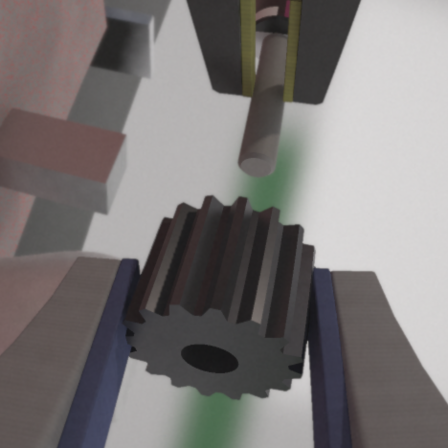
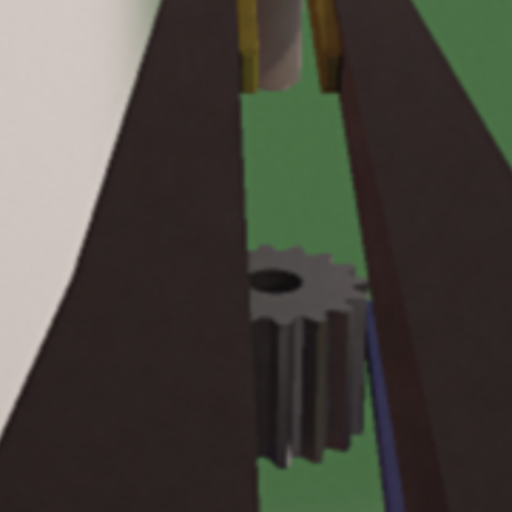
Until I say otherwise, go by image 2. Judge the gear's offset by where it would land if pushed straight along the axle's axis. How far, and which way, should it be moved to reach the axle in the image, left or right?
0.6 mm left

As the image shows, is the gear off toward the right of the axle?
Yes

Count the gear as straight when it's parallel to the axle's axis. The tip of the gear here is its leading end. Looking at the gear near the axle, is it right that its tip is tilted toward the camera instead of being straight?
No

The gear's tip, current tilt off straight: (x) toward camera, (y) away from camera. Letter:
y

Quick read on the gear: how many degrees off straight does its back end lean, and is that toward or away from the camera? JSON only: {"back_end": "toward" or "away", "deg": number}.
{"back_end": "toward", "deg": 10.8}

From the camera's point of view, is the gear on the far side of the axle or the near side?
The near side

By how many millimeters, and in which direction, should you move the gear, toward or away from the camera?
8.3 mm away from the camera
